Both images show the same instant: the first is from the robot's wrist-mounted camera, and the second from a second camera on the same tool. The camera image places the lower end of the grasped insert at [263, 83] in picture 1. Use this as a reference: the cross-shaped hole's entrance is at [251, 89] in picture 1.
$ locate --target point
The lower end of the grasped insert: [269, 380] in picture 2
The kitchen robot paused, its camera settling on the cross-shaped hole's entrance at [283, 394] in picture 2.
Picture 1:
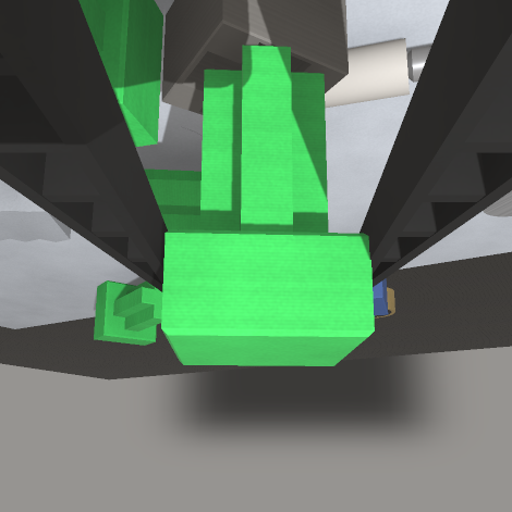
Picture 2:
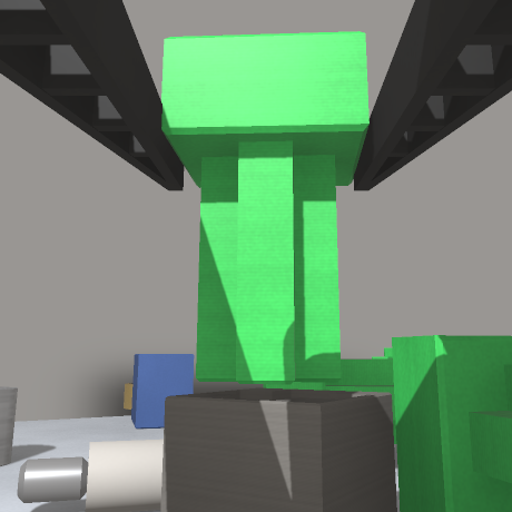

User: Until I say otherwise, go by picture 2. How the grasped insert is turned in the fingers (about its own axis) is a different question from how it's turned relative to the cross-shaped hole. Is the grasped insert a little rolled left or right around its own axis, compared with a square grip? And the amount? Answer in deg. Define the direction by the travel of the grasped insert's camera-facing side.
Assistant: left, 3°

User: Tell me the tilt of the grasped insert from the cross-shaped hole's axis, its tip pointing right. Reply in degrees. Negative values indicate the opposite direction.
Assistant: 0

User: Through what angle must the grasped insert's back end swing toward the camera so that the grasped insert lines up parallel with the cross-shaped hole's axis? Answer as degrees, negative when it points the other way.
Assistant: 0

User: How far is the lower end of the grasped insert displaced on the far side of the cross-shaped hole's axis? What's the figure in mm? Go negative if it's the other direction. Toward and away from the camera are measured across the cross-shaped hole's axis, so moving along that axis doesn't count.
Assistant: -6.5

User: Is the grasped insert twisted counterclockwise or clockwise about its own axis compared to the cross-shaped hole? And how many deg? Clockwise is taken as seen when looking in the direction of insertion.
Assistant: counterclockwise, 28°
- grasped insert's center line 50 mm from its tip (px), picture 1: [263, 290]
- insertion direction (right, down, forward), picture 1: [0.00, -0.97, 0.23]
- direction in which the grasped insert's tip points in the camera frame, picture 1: [0.00, -0.97, 0.23]
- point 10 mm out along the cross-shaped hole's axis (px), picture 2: [283, 343]
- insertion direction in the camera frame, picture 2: [0.00, 0.97, -0.23]
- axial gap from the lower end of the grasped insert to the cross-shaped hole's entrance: 2.9 mm
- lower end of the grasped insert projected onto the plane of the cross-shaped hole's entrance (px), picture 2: [269, 396]
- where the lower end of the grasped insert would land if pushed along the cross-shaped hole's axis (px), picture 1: [263, 72]

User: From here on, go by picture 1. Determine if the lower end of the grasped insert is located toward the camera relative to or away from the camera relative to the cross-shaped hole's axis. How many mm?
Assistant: toward, 6.5 mm
